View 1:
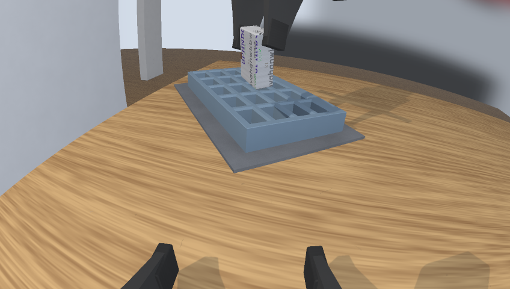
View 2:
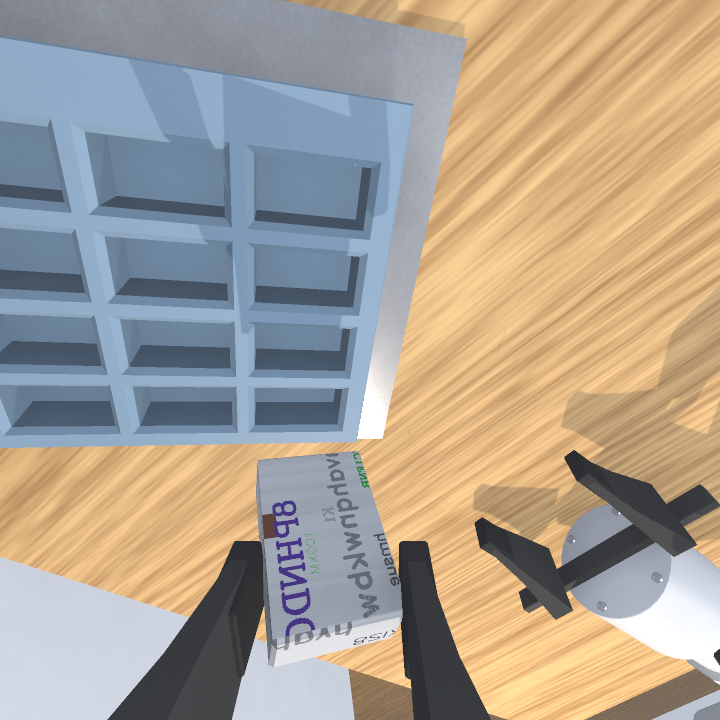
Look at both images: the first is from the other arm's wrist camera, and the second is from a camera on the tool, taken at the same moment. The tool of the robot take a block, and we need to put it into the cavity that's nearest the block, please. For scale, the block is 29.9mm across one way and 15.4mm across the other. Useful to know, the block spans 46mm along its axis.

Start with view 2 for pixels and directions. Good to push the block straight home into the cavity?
No. Tilt the block's rear end 6° left and 8° towards the camera, pivoting on its tip. Shift the block 1.5 mm left and 1.7 mm away from the camera. Then slide it straight in.
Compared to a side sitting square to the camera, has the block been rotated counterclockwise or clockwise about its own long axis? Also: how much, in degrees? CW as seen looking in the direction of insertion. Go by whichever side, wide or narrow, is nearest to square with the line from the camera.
Clockwise, 13°
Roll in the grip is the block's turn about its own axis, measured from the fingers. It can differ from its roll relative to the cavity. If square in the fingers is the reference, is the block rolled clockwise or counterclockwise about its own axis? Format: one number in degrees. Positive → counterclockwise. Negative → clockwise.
-13
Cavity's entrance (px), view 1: (251, 114)
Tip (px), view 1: (256, 81)
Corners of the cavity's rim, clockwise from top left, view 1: (236, 109), (252, 107), (268, 119), (251, 122)
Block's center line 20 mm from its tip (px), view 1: (256, 59)
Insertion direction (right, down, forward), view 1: [-0.06, 0.86, 0.50]
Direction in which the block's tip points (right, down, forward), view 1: [0.00, 0.78, 0.63]
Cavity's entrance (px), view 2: (298, 410)
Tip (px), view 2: (306, 469)
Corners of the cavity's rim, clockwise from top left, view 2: (254, 391), (342, 392), (338, 427), (254, 428)
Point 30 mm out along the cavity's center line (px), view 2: (301, 471)
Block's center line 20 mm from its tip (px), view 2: (318, 530)
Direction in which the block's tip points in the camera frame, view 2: [-0.25, -0.63, 0.74]
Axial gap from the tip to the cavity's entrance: 30.9 mm
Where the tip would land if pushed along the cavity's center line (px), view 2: (302, 406)
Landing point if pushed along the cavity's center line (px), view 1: (254, 114)
